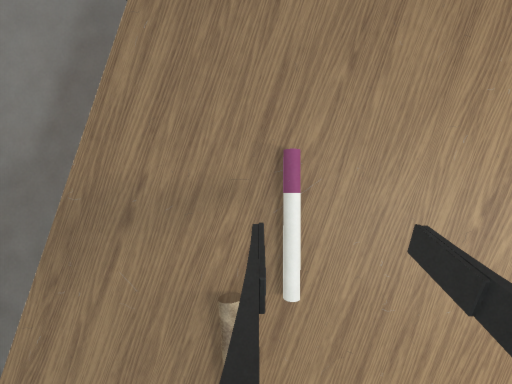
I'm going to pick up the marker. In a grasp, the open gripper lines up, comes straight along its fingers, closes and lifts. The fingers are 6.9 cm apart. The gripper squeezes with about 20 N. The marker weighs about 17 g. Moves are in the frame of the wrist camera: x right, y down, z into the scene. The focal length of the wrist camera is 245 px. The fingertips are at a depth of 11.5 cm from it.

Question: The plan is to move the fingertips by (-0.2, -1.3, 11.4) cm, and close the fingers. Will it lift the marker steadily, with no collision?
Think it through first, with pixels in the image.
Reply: Open fingertips: (257, 200) and (331, 201)
Their height above the table: 0.9 cm
Way in: clear.
The fingers overlap it by 1.0 cm from their tips.
Width at the pads: 1.5 cm
Once gripped, the pads press on it head-on.
Weight: about 17 g
Center of mass: (291, 224)
The pads can hold that.
Answer: Yes

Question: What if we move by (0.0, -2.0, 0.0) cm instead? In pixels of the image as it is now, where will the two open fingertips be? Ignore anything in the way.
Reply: (263, 194) and (410, 196)

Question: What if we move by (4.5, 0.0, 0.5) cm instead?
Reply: (354, 234) and (495, 236)

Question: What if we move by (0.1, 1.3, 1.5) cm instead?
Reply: (263, 256) and (392, 257)

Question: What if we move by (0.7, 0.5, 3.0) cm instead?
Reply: (273, 236) and (389, 237)
